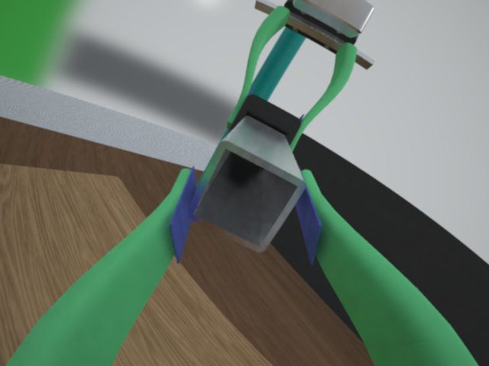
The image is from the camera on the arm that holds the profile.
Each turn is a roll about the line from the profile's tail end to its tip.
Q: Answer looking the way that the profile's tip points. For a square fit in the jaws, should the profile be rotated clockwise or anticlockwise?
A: anticlockwise
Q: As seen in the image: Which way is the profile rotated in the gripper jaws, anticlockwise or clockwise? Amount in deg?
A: clockwise, 27°
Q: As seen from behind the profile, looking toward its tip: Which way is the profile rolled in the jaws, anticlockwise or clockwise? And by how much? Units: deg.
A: clockwise, 27°
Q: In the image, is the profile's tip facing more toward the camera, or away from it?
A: away
